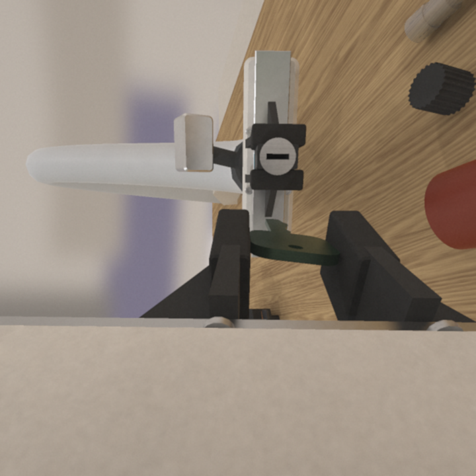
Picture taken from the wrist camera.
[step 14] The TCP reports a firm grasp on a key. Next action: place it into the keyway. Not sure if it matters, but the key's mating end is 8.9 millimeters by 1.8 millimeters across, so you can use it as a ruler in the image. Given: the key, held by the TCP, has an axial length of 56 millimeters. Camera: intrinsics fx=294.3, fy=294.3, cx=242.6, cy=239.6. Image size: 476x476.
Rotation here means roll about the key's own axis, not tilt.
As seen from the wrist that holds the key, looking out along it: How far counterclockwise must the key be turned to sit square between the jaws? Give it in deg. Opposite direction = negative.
6
